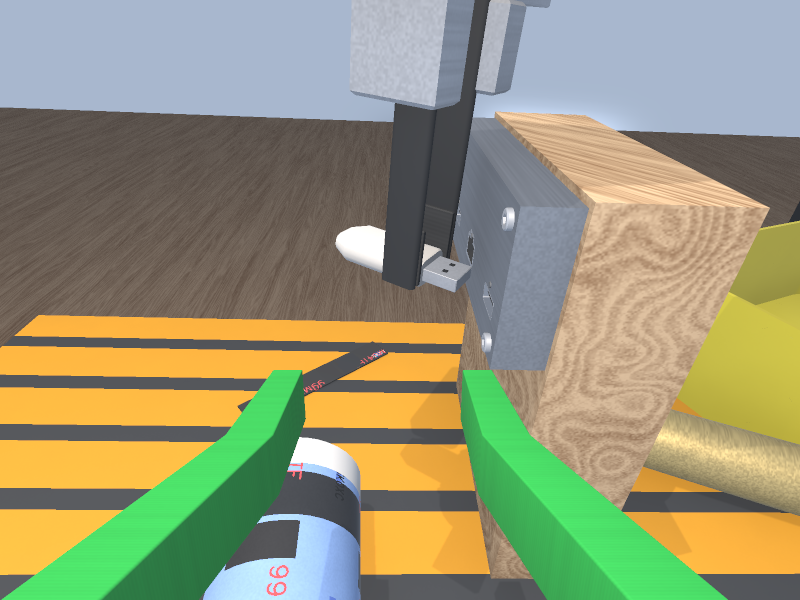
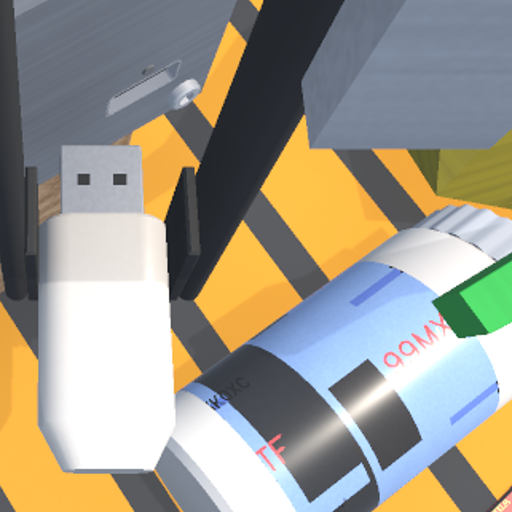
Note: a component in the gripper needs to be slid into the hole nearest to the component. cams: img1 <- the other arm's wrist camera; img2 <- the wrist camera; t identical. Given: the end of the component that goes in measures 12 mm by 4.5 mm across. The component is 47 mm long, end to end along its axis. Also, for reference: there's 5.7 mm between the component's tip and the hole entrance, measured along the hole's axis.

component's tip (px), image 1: (463, 279)
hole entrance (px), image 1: (487, 300)
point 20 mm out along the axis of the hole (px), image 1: (421, 298)
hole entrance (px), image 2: (143, 88)
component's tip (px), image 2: (100, 151)
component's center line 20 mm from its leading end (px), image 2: (103, 277)
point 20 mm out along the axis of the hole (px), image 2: (217, 189)
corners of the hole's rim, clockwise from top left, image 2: (110, 99), (179, 60), (174, 78), (107, 116)
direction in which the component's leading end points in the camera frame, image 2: [0.00, -0.94, 0.33]
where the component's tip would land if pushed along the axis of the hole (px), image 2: (79, 122)
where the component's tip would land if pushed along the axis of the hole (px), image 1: (481, 280)

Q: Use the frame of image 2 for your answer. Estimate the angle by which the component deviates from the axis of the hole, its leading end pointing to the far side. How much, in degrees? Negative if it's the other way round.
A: 15

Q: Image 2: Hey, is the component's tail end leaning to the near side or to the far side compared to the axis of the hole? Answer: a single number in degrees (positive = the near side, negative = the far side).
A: 15

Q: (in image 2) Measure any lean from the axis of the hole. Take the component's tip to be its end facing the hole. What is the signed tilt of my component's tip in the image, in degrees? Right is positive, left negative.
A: 29°

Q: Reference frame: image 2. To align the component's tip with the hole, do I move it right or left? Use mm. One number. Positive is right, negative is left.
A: 10.8

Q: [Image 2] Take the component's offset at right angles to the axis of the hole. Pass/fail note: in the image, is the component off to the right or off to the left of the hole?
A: Off to the left

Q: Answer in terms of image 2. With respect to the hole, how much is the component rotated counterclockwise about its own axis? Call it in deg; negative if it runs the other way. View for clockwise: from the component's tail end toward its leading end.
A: 0

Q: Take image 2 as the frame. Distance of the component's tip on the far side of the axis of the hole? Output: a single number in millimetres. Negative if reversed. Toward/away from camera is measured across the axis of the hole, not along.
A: -4.6

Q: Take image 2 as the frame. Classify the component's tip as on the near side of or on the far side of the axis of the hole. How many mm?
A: 4.6 mm to the near side

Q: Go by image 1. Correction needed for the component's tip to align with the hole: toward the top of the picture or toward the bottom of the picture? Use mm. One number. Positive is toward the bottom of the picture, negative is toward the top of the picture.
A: 6.3

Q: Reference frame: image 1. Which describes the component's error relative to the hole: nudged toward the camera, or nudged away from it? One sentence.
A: It's nudged away from the camera.

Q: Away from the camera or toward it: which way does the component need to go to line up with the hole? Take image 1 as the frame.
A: toward
